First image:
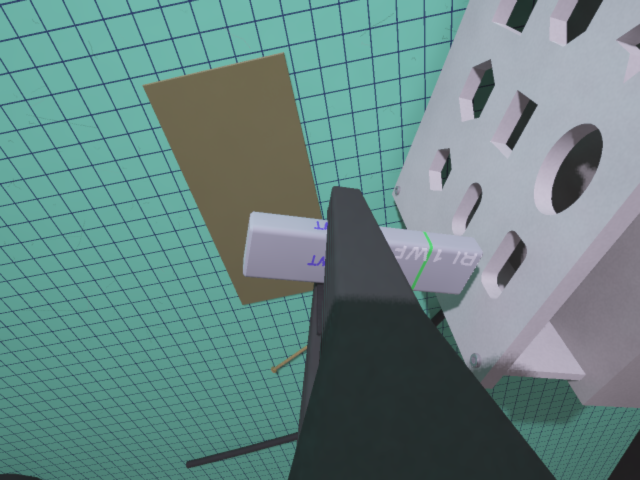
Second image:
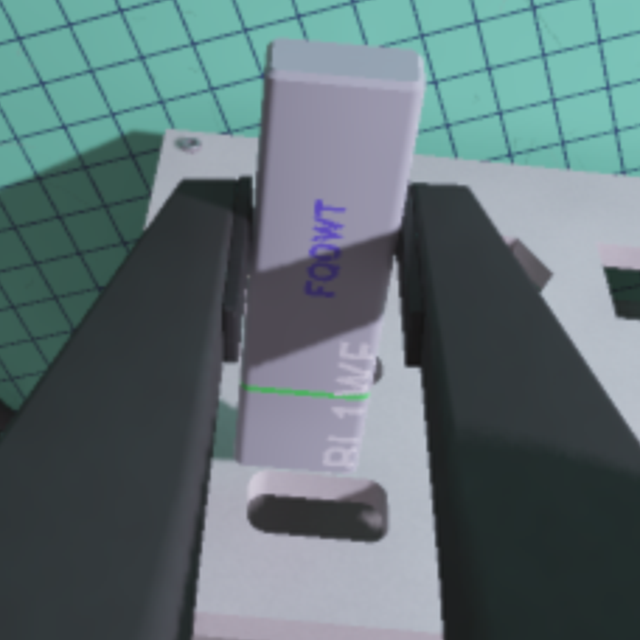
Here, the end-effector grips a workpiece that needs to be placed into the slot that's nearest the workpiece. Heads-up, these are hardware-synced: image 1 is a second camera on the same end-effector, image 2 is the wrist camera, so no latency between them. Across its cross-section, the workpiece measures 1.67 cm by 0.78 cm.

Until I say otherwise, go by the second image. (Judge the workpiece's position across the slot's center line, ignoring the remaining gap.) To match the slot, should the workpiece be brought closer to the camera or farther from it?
Closer
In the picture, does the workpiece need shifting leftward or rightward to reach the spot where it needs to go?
It needs shifting rightward.
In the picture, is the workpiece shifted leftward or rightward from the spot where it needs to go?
It's shifted leftward.
